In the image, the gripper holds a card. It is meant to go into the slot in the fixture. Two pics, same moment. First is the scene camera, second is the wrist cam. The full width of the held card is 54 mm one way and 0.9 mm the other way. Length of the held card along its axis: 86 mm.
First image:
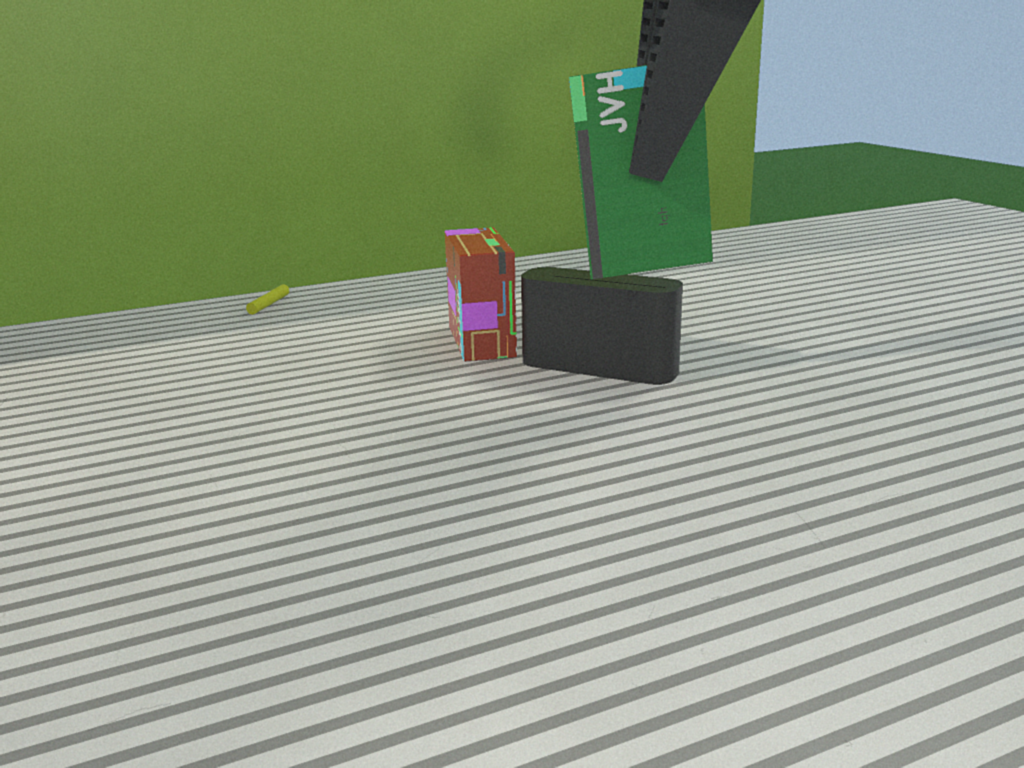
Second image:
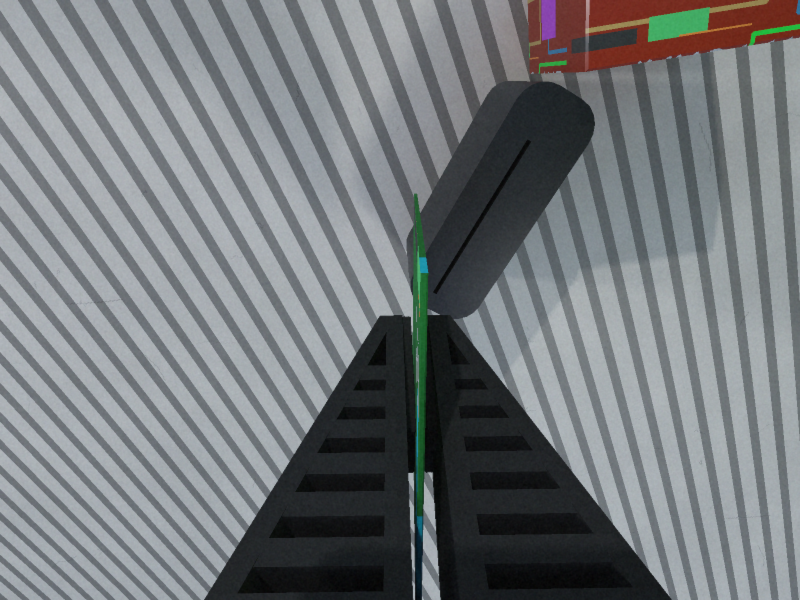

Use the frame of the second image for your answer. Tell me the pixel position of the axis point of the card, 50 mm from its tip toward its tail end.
(417, 354)

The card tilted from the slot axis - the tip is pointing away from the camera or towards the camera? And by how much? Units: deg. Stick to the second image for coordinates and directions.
away, 7°

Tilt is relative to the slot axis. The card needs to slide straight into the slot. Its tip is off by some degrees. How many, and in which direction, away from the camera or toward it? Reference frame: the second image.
7 degrees, away from the camera.

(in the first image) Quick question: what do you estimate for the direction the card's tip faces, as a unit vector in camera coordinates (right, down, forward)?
[0.13, 0.91, 0.40]

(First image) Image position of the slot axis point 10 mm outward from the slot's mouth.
(608, 260)

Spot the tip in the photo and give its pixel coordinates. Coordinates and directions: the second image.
(414, 284)

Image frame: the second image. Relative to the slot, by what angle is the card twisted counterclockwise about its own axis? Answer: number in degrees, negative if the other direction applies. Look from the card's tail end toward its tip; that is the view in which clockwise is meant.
28

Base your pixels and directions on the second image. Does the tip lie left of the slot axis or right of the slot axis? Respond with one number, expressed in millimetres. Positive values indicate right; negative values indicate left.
-24.3

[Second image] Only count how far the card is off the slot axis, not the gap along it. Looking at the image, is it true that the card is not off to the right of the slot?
Yes

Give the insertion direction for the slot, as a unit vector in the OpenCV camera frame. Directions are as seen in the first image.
[0.02, 0.93, 0.36]

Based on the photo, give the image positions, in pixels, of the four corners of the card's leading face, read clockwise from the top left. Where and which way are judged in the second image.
(414, 198), (417, 198), (415, 361), (412, 361)

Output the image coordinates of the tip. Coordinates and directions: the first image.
(651, 270)

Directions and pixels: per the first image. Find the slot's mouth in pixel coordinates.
(607, 281)

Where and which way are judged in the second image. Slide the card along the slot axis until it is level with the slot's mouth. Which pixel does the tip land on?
(413, 272)

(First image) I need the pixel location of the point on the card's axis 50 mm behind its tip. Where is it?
(642, 156)

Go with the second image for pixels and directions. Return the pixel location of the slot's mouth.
(478, 221)

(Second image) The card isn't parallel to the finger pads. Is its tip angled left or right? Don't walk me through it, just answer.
right

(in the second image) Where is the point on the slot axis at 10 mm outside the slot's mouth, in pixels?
(484, 231)

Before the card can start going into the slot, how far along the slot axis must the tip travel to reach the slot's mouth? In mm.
9.9 mm

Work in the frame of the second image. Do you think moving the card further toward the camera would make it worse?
No

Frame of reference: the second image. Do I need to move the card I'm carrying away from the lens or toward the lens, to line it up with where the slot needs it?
I need to move it toward the lens.

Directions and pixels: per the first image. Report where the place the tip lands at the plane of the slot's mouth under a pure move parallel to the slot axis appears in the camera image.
(651, 292)

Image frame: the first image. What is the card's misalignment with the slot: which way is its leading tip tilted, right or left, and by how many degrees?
Right, 6 degrees

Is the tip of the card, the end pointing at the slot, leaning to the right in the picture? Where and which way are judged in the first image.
Yes

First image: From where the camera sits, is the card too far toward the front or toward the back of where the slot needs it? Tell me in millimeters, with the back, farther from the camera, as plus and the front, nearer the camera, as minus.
-17.1 mm

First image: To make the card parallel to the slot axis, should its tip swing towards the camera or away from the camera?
towards

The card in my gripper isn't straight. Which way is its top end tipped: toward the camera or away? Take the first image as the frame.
Toward the camera.
